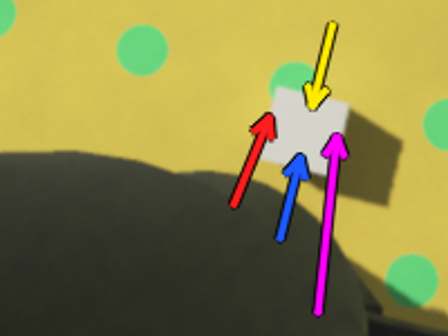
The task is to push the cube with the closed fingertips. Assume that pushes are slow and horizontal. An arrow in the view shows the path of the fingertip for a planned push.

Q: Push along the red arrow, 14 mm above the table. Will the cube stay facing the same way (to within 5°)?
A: No.
